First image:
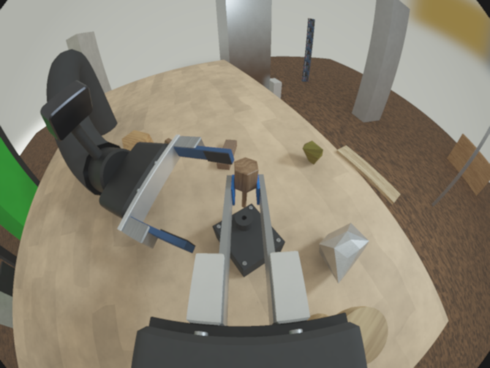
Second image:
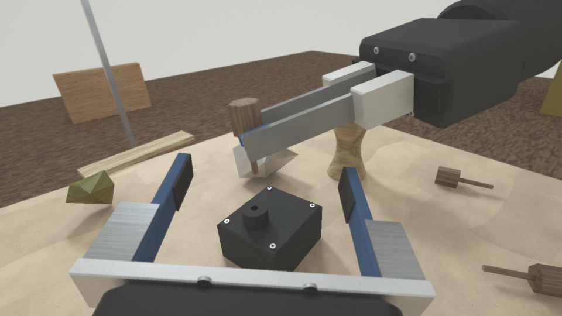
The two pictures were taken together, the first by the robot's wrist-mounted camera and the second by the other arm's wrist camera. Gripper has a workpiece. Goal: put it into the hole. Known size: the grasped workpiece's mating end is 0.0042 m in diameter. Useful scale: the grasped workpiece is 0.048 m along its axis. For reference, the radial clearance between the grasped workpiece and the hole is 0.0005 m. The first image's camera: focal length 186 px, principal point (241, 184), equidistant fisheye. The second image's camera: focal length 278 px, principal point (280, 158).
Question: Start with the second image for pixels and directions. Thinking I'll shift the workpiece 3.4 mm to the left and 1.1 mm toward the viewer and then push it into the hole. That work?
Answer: Not yet. Tilt the workpiece's upper end 3 degrees to the right and 3 degrees toward the viewer, pivoting on its tip. Then make that move, and push it straight in.
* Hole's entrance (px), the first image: (244, 217)
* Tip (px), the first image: (243, 205)
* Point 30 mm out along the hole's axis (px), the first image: (243, 200)
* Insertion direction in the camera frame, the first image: [0.03, 0.64, 0.77]
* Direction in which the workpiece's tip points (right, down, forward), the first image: [-0.03, 0.67, 0.74]
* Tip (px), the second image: (255, 173)
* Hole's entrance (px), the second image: (254, 207)
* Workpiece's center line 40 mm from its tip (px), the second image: (245, 114)
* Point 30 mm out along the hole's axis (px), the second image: (250, 171)
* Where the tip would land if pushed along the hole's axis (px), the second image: (259, 206)
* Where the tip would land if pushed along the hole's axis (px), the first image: (244, 220)
